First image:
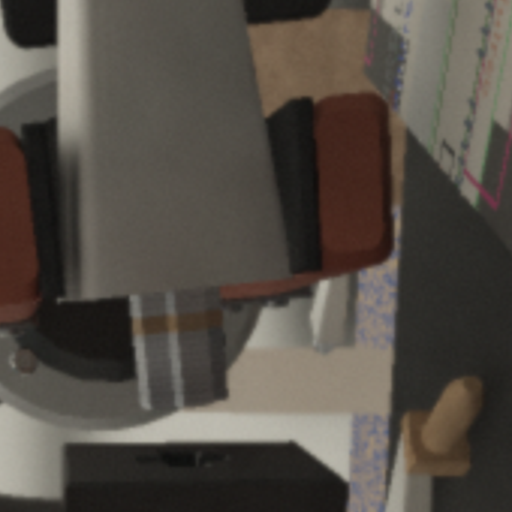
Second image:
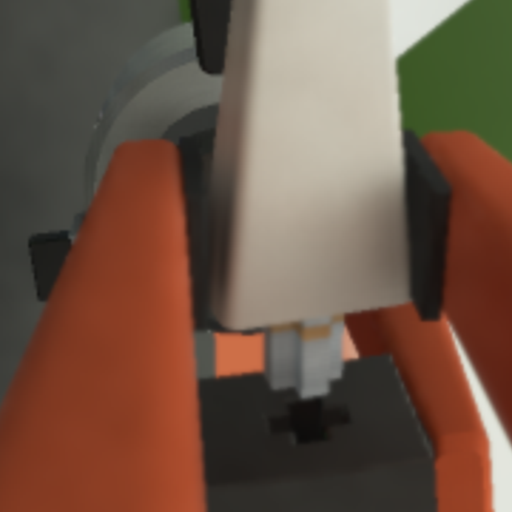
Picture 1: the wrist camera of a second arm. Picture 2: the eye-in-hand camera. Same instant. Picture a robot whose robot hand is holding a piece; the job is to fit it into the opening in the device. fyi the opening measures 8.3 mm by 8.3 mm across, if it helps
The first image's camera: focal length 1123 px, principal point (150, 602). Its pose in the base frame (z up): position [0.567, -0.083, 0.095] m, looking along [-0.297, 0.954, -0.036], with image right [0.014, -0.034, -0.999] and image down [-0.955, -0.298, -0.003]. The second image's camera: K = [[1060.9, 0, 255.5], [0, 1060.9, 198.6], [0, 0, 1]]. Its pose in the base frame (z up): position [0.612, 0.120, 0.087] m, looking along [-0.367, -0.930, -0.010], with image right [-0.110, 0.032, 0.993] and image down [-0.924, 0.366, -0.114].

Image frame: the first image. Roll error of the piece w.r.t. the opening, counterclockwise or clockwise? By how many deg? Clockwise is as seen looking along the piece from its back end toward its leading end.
13° counterclockwise
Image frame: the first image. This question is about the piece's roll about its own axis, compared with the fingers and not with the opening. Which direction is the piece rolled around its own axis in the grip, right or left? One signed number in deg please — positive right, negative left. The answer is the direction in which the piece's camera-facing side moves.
+13
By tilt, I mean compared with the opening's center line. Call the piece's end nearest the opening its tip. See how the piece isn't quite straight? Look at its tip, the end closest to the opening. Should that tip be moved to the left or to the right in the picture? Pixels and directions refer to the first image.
Left
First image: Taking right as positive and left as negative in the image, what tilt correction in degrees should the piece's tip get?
-6°
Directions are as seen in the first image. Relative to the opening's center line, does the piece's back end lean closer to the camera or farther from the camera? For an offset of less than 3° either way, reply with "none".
none
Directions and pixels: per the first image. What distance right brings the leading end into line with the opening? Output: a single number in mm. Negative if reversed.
-0.1
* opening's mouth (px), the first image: (183, 457)
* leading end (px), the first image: (184, 404)
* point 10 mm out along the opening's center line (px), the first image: (184, 350)
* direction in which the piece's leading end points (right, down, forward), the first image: [0.10, 0.96, 0.27]
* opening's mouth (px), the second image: (307, 418)
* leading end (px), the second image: (302, 377)
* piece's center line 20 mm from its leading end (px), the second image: (306, 202)
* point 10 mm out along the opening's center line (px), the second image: (299, 336)
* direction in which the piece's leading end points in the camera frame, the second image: [0.00, 0.92, 0.39]
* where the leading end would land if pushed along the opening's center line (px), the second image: (306, 418)
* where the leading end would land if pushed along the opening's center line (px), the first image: (184, 457)
